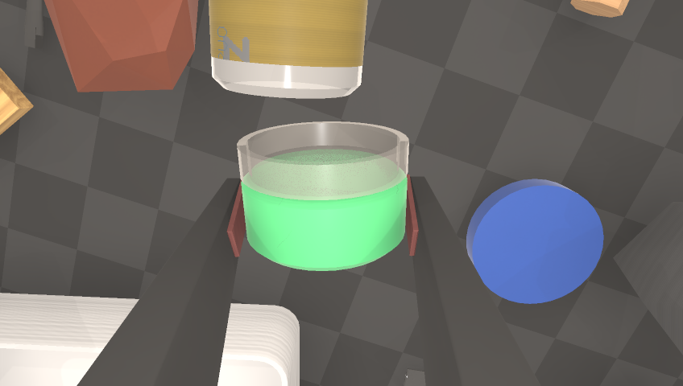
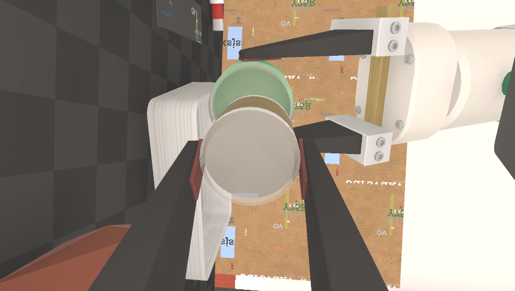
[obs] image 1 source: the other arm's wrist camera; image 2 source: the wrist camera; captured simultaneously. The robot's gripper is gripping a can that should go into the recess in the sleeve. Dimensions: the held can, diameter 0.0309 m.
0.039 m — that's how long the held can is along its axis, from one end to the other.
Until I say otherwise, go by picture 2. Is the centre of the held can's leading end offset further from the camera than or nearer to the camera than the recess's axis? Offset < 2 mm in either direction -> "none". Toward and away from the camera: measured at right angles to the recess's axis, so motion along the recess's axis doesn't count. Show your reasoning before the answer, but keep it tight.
Picture 2: leading end at [254, 131], recess at [251, 108]
Picture 1: leading end at [287, 88], recess at [323, 139]
Let g be the gap along the axis, d the offset away from picture 2's camera, and s the offset to the right in picture 2
s ≈ 2.4 mm
In picture 2 it looks 9.4 mm out along the axis: 0.24 g + 0.97 d - 0.03 s = 9.4
In picture 1 it looks 10.9 mm out along the axis: 0.97 g + 0.04 d - 0.24 s = 10.9
Solving: g = 11.5 mm, d = 6.9 mm
Final answer: further
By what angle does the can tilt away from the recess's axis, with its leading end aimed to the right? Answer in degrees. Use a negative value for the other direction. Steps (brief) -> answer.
Leading end at [254, 131]
30 mm back along its center line: [251, 152]
If it were straight, that would be at [252, 159]
The difference has a component of 2.6 px to the left
At about 3.04 px/mm, that's 2.6 / 3.04 = 0.9 mm
Its rear end leans asin(0.9 / 30) = 2° that way, so its leading end points to the right
Final answer: +2
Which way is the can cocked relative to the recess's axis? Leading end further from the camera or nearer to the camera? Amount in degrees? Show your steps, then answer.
If it were straight, the can would be seen about 18° from end-on
It's seen about 14° from end-on
Its rear end leans 18 - 14 = 4° nearer to the camera, so its leading end points further from the camera
Final answer: further, 4°
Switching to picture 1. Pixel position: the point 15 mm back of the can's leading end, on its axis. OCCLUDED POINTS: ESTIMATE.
[289, 12]
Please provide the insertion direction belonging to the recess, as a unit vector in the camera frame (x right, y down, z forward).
[0.02, 0.93, 0.37]
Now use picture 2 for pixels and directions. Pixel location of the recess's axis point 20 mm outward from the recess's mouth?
[249, 120]
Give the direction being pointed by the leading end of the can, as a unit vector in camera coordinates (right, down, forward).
[0.03, -0.28, 0.96]
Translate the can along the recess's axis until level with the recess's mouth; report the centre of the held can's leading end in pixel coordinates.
[255, 123]
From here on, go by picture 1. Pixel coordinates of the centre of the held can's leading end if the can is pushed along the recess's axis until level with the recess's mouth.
[291, 141]
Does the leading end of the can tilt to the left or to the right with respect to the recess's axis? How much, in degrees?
left, 5°
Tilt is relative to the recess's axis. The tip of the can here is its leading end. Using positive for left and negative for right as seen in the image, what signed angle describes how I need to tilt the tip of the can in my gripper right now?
-5°
